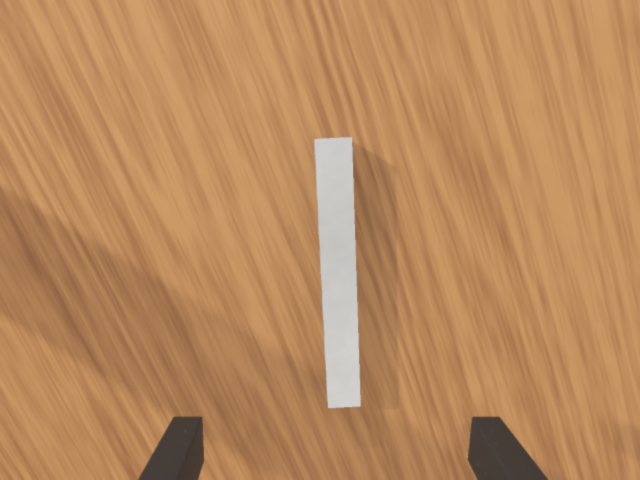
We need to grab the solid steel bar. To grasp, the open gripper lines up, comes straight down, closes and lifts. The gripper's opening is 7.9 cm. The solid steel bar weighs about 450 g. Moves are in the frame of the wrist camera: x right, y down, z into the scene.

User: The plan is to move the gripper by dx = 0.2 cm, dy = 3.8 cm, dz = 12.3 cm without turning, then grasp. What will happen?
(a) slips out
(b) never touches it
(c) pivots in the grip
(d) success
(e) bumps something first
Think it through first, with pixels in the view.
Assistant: Open fingertips: [264, 409] and [401, 409]
Their height above the table: 0.6 cm
Way in: clear.
Between the pads: nothing. They close 0.5 cm to the side of it.
Answer: b

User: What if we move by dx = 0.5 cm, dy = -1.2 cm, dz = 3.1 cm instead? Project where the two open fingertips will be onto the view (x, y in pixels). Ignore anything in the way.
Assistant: [240, 368] and [454, 368]

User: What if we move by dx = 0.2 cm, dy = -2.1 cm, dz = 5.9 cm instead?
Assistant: [243, 328] and [426, 329]

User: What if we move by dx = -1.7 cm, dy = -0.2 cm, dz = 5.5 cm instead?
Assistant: [198, 375] and [386, 375]

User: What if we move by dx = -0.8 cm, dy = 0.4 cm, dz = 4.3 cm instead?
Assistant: [213, 400] and [413, 400]

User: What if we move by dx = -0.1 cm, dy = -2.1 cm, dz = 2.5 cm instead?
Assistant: [219, 346] and [442, 347]

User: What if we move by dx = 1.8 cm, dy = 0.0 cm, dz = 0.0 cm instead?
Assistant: [265, 439] and [530, 439]

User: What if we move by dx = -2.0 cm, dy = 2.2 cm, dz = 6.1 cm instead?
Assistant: [194, 426] and [376, 426]
